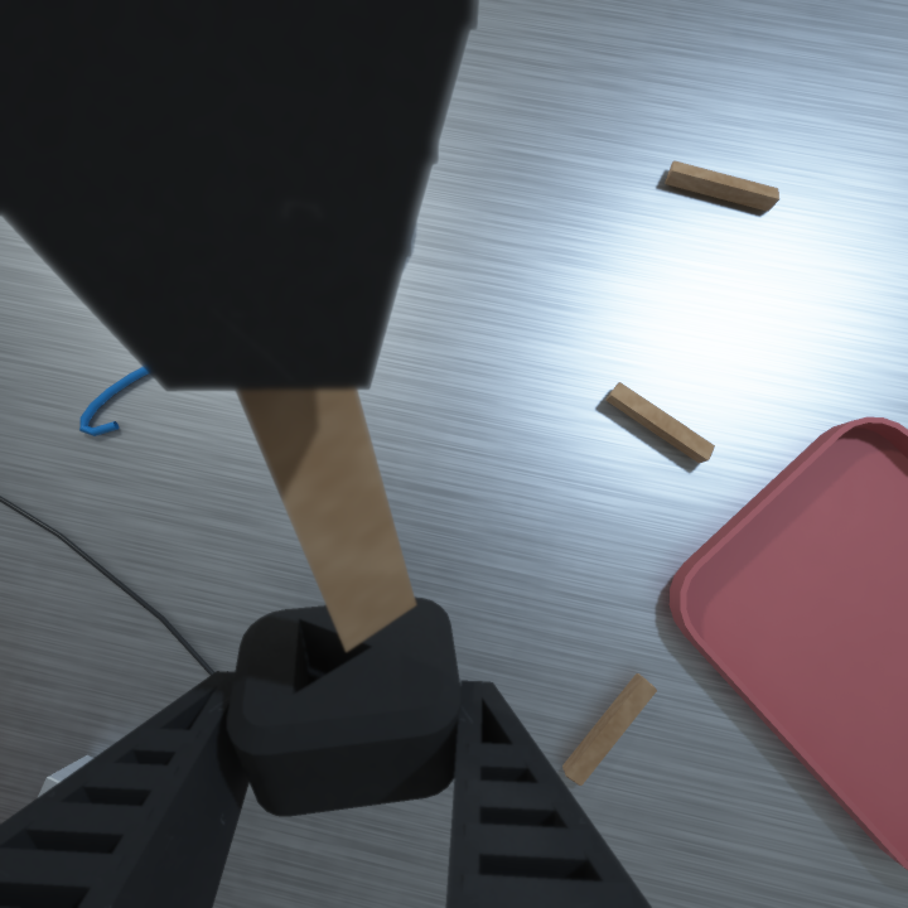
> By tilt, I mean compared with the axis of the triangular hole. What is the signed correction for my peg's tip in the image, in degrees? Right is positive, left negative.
-8°
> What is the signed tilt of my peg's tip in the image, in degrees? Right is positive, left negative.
8°
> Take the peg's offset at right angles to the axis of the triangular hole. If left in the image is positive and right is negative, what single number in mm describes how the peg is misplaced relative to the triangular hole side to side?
-7.3 mm
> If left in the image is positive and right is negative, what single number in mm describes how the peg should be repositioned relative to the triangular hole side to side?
+7.3 mm
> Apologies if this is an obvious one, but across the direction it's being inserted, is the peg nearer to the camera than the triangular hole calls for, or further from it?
nearer
